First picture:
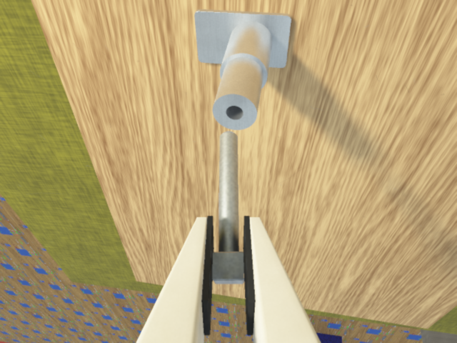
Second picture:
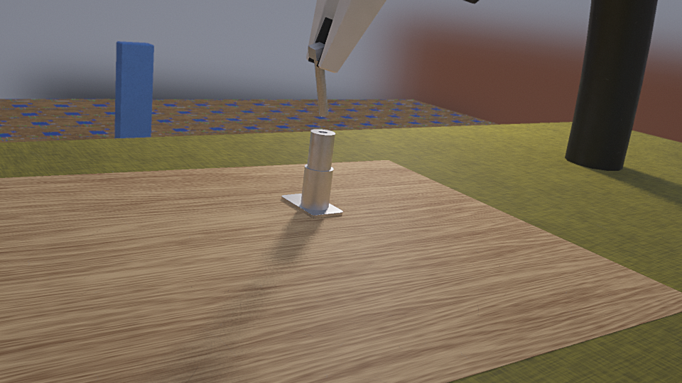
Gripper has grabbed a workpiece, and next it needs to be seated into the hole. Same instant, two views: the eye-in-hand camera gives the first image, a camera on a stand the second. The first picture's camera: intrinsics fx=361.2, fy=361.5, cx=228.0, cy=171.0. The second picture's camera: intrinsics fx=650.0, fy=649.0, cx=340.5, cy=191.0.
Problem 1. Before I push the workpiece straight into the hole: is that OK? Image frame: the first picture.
Not yet. Tilt the workpiece's tail end 12° left and 17° toward the camera, pivoting on its tip. Shift the workpiece 0.7 mm toward the camera. Then guide it straight in.
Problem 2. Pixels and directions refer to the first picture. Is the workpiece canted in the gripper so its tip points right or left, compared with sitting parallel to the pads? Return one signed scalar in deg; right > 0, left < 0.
0
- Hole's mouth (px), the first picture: (234, 112)
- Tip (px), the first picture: (228, 134)
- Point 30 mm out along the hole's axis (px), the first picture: (223, 159)
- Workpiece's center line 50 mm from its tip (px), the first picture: (228, 250)
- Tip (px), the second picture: (324, 115)
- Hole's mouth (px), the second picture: (323, 132)
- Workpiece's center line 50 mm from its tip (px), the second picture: (318, 59)
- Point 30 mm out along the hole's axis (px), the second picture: (327, 96)
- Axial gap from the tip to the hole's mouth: 13.9 mm
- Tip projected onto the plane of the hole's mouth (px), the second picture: (322, 132)
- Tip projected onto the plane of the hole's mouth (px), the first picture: (233, 113)
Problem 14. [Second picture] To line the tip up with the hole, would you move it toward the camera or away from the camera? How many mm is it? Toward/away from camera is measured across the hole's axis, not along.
Toward, 0.1 mm
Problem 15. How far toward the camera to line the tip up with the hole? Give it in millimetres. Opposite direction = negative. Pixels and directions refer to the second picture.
0.1
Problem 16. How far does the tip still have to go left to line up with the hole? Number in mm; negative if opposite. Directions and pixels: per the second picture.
-0.8
